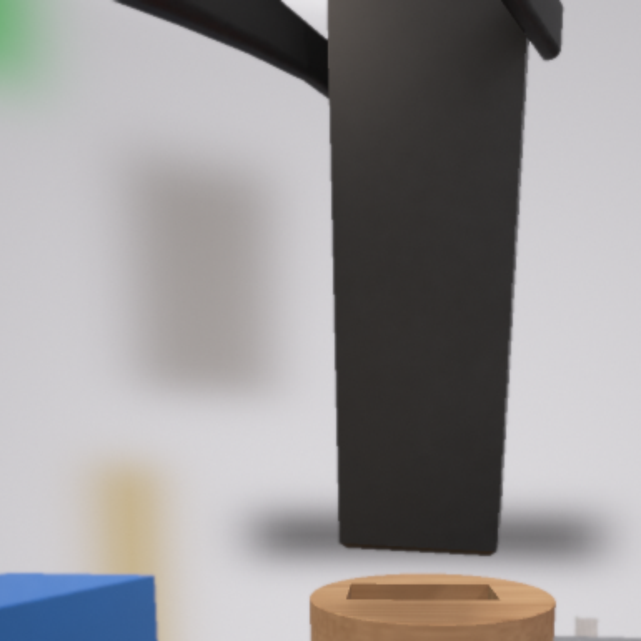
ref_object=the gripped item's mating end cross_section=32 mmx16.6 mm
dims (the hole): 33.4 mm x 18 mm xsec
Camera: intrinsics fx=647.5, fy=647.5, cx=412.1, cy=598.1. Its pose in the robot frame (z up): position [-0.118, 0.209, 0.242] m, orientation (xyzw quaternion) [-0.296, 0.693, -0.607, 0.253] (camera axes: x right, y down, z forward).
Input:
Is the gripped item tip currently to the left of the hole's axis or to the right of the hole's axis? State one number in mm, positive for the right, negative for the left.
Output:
0
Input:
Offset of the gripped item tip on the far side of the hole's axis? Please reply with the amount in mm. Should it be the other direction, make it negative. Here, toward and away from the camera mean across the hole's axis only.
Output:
-8
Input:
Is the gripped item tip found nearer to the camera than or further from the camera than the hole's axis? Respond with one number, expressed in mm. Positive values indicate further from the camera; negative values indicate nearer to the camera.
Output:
-8
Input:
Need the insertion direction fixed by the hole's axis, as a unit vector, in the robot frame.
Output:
[0.06, -0.05, -1.00]
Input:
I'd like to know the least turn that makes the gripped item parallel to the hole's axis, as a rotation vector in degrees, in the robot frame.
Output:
[4, 5, 0]
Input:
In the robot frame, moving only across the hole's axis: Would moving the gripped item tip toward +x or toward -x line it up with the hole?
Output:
+x
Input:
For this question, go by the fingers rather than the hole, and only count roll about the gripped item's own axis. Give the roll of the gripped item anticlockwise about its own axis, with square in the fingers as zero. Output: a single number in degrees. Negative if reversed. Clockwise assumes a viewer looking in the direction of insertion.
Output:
23
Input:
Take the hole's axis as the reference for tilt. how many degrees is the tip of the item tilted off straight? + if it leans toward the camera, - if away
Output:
-6°
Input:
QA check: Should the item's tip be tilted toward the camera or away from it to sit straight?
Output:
The tip should be tilted 6° toward the camera.
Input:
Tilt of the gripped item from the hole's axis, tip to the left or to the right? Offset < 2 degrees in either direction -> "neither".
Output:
neither
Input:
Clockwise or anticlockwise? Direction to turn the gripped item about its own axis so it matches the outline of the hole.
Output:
Anticlockwise
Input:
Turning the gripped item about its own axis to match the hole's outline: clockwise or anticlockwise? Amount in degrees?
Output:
Anticlockwise, 11 degrees
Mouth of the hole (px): (421, 591)
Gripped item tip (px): (422, 544)
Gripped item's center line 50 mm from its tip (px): (427, 284)
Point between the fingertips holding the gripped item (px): (455, 73)
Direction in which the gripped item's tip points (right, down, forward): [-0.01, 0.95, 0.32]
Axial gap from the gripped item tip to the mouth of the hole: 12 mm
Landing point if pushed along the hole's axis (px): (421, 599)
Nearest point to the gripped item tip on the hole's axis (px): (422, 539)
